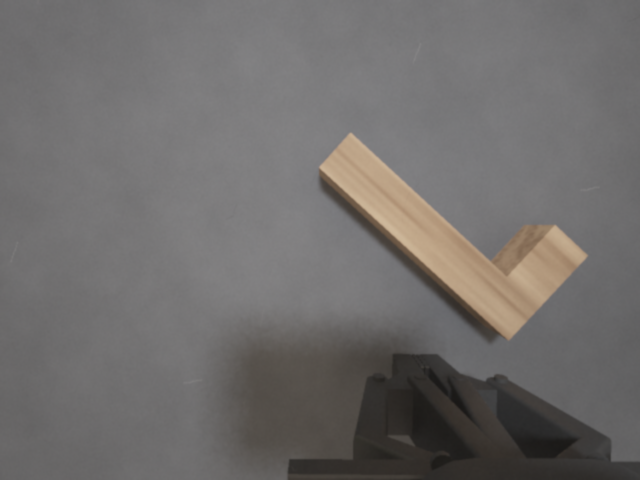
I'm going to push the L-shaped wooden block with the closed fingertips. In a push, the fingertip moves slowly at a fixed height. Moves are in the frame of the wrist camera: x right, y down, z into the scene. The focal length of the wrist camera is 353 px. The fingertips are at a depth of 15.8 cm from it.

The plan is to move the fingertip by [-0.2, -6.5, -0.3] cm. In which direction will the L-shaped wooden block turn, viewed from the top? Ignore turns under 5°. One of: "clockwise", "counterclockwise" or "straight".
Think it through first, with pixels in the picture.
The push goes from [415, 372] to [411, 225].
In the picture, it goes mostly up.
The center of mass is at [446, 242].
The push's line passes left of the center of mass.
Pushing up, left of the center of mass, turns it clockwise.
Answer: clockwise
